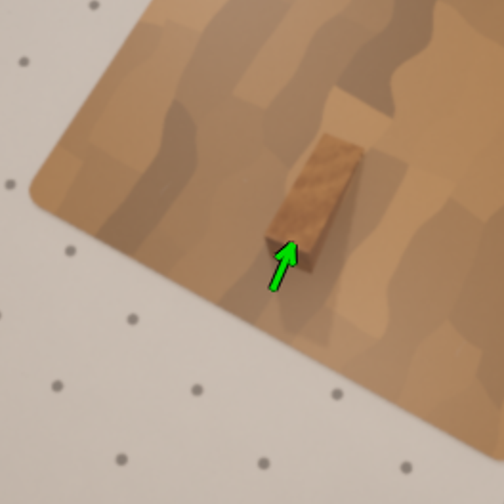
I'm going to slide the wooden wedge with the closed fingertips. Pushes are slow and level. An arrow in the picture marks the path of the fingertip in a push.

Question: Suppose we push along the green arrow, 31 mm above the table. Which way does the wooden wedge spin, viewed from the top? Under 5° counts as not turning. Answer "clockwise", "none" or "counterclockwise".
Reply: none
